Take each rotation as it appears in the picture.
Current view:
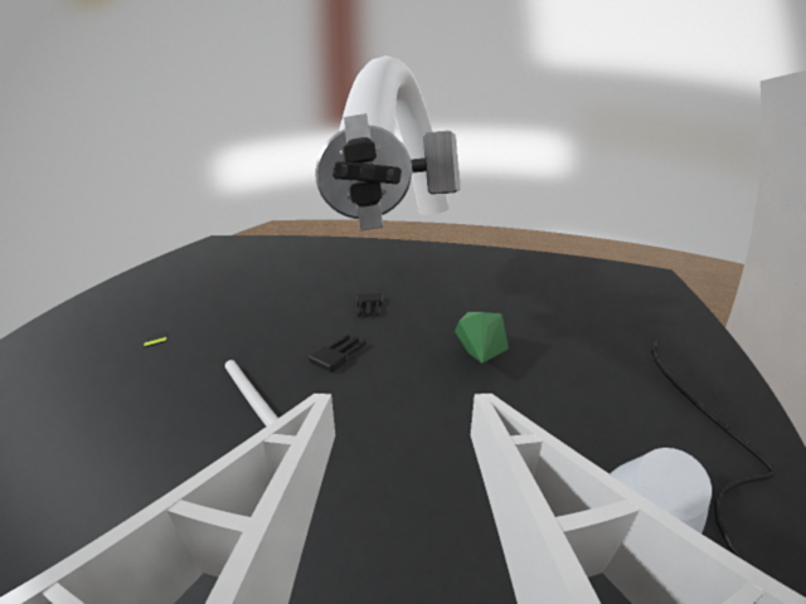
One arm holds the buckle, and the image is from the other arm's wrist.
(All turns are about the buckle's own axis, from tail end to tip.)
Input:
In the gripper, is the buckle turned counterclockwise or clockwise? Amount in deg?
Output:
14° clockwise
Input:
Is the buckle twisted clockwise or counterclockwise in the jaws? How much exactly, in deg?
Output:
14° clockwise
